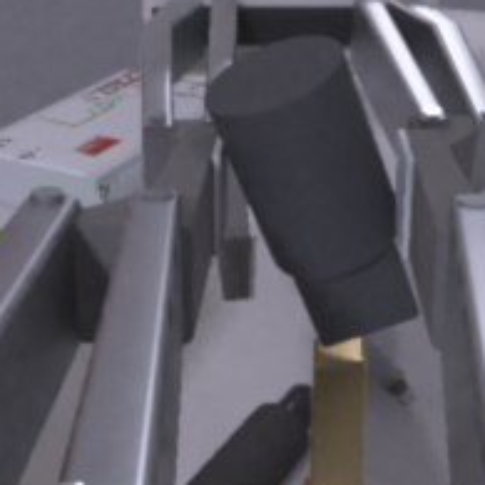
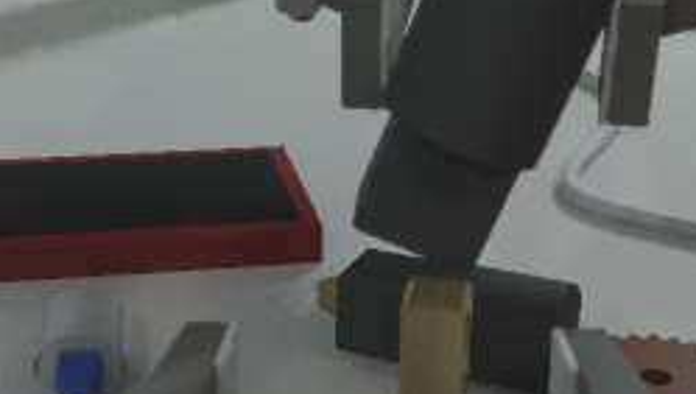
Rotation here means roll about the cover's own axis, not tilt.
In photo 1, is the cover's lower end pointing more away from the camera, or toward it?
Away
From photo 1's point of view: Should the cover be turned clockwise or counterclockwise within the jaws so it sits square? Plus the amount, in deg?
Clockwise, 6°
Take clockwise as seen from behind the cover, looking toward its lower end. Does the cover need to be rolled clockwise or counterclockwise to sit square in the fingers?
Clockwise
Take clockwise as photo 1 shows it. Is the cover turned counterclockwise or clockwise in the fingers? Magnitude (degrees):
Counterclockwise, 6°
